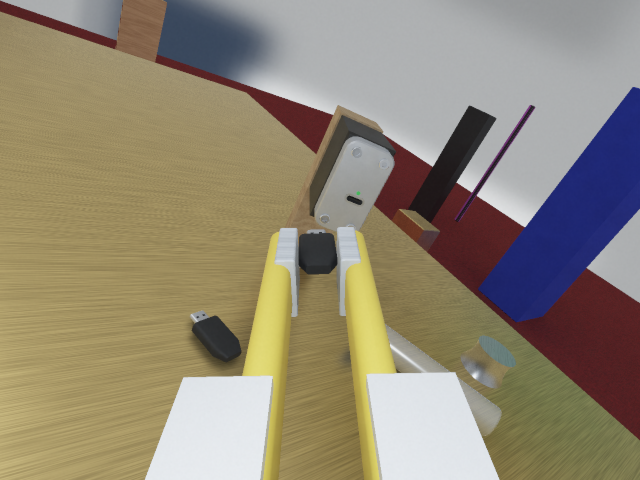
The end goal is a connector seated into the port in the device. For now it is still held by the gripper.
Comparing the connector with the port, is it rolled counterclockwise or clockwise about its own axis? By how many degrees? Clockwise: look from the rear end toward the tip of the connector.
Counterclockwise, 24.1 degrees

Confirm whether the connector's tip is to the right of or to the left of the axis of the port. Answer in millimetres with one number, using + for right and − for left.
-20.0
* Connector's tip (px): [316, 231]
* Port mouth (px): [354, 200]
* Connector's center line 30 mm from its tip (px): [318, 268]
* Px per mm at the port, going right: 2.0
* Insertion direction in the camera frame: [-0.03, -0.48, 0.88]
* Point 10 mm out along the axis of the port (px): [356, 208]
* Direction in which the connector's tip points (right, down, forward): [-0.04, -0.46, 0.89]
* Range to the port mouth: 19.0 cm
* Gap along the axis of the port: 30.7 mm
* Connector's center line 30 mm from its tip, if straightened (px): [317, 269]
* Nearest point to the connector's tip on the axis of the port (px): [362, 227]
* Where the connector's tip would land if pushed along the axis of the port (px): [315, 204]
